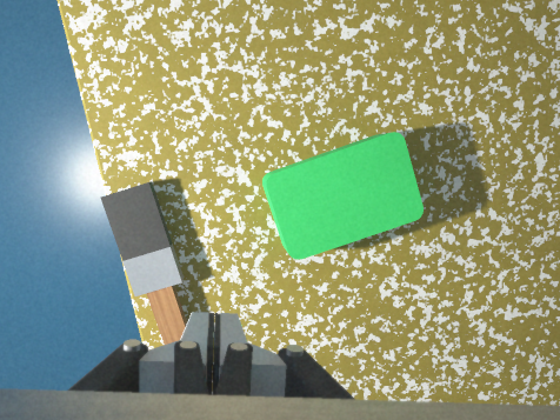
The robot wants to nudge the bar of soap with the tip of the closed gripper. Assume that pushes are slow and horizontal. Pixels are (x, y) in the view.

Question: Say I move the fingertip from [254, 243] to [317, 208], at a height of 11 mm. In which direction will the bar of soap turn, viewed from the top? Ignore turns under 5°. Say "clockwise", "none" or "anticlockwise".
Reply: none
